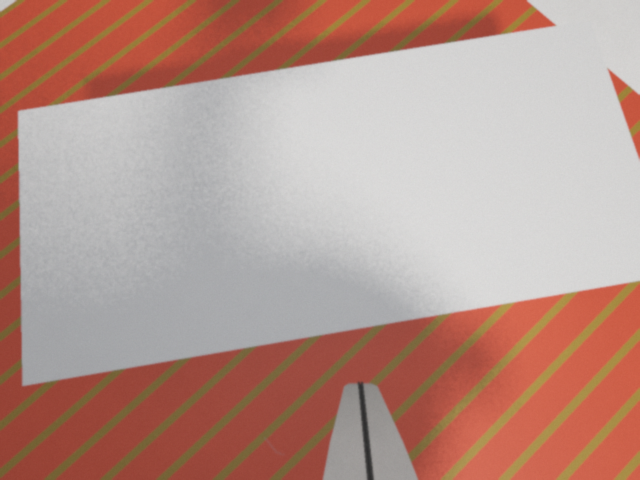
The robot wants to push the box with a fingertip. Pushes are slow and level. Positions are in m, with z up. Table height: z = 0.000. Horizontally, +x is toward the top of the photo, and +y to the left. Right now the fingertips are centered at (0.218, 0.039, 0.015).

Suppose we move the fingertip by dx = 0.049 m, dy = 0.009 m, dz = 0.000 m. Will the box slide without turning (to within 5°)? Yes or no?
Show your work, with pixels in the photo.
The push goes from (359, 392) to (327, 220).
In the photo, it goes mostly up.
The center of mass is at (329, 213). Projected to the push's height, it's at (329, 219).
The push's line passes through the center of mass.
Pushing up, through the center of mass, slides it with almost no turn.
Answer: Yes

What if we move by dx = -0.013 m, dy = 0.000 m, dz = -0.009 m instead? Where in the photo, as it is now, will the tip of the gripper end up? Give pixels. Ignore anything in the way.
(358, 432)

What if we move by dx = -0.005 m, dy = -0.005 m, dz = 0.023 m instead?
(392, 433)

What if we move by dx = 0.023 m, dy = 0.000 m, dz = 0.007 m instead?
(360, 308)
